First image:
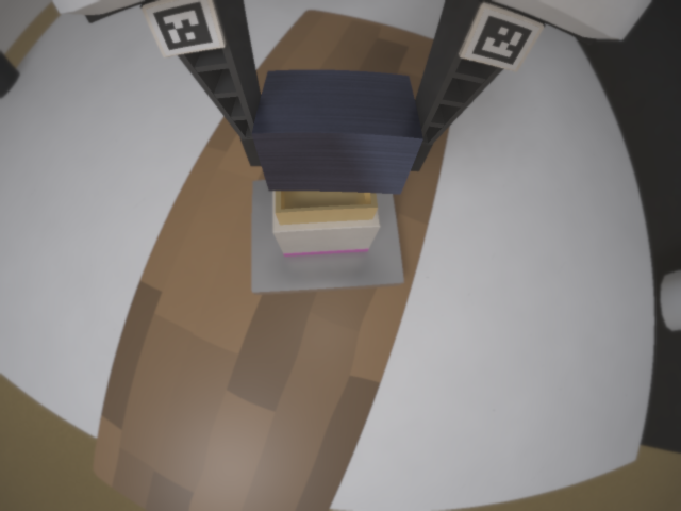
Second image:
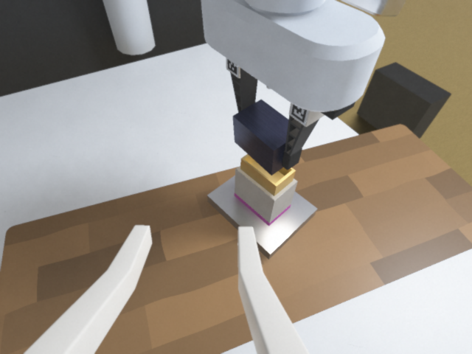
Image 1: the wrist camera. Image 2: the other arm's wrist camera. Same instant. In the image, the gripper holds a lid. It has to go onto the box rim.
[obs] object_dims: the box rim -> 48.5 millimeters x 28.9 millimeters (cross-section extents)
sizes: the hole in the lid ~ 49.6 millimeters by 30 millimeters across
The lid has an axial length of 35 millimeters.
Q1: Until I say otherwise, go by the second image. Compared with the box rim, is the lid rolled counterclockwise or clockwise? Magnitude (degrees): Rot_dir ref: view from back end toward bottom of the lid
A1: 5° clockwise
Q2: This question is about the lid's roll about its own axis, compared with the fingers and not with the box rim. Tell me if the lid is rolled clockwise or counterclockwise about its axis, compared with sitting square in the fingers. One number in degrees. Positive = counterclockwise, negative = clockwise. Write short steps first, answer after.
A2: Across its bottom, its midline runs from [252, 158] to [278, 140]
Square in the fingers, that would run from [252, 158] to [278, 140]
So it's rolled about 0°
So: 0
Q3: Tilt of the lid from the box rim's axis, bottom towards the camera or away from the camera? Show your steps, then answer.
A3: If it were straight, the lid would be seen about 45° from end-on
It's seen about 41° from end-on
Its back end leans 45 - 41 = 4° towards the camera, so its bottom points away from the camera
So: Away
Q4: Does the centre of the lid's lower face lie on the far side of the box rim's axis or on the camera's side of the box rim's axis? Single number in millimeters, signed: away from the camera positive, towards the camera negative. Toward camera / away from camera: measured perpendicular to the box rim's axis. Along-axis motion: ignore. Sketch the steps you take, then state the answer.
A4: The second image: bottom at [265, 149], box rim at [267, 164]
The first image: bottom at [335, 158], box rim at [324, 182]
Let g be the gap along the axis, d the offset away from the second image's camera, and s the offset to the right in the second image
s ≈ -4.4 mm
In the second image it looks 13.9 mm out along the axis: 0.67 g + 0.74 d + 0.01 s = 13.9
In the first image it looks 10.3 mm out along the axis: 0.47 g - 0.67 d - 0.57 s = 10.3
Solving: g = 19.0 mm, d = 1.7 mm
So: +1.7
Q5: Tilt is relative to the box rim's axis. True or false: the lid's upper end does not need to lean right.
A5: false
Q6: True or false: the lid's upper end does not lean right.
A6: true
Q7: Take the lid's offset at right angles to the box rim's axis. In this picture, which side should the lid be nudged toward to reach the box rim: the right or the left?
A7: It should be nudged toward the right.
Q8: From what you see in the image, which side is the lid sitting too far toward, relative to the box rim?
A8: The left
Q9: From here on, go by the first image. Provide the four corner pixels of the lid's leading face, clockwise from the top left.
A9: [278, 130], [393, 133], [400, 194], [268, 191]
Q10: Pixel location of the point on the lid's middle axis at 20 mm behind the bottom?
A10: [337, 126]
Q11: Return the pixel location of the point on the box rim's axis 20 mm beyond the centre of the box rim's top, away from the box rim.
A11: [325, 160]
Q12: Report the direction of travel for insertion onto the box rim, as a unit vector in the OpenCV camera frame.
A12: [-0.03, 0.24, 0.97]
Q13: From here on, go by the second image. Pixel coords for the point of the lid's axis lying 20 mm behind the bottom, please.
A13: [266, 134]
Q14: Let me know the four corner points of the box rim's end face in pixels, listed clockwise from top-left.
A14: [240, 158], [260, 145], [295, 170], [276, 186]
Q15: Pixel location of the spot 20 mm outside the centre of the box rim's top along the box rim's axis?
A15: [270, 150]
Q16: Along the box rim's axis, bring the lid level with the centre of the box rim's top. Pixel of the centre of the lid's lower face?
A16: [263, 162]
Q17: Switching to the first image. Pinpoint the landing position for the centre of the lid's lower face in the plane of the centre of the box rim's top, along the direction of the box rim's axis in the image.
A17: [334, 179]
